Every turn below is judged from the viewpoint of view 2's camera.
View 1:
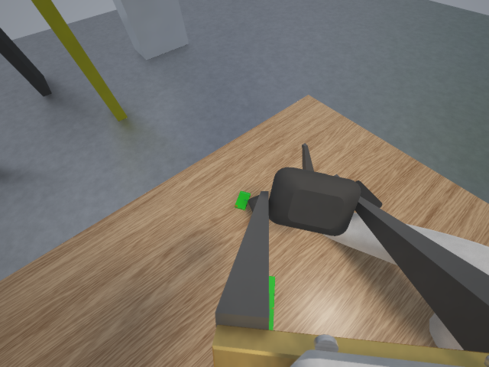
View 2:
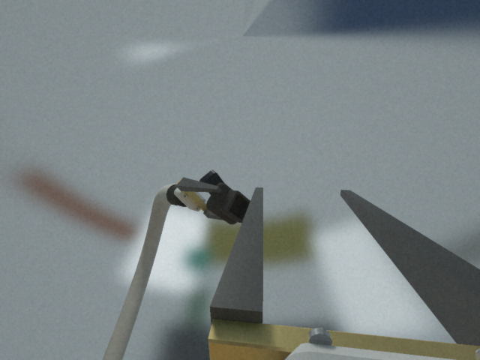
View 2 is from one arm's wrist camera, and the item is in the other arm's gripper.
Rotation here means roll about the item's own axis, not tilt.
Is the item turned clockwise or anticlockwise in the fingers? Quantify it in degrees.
anticlockwise, 10.6°

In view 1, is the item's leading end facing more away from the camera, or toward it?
away

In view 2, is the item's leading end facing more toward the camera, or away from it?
toward

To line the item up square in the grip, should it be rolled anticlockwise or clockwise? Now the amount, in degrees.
clockwise, 10.6°
